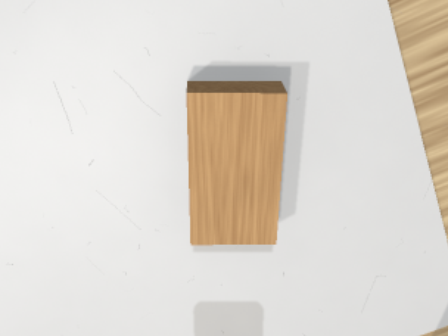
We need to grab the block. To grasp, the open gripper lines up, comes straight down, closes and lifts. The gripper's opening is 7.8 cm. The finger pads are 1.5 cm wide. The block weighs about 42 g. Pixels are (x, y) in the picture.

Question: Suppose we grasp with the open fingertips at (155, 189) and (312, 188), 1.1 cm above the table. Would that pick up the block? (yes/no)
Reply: yes
